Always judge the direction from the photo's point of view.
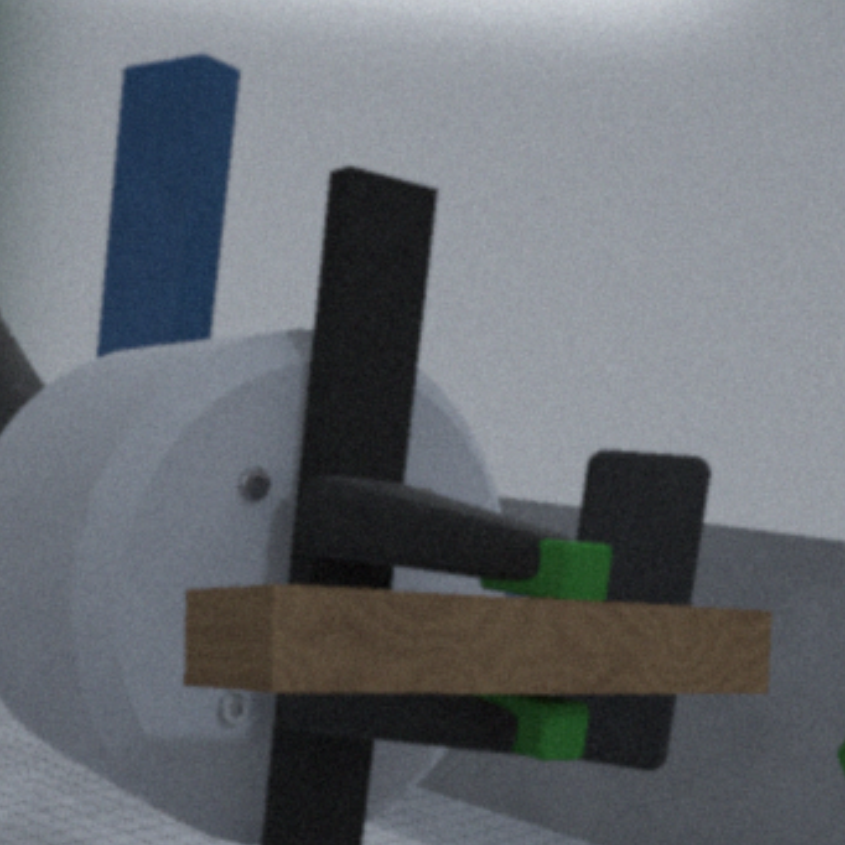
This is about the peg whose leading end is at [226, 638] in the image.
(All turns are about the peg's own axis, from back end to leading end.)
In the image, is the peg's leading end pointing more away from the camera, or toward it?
toward

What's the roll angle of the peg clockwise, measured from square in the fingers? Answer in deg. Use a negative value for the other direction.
-8
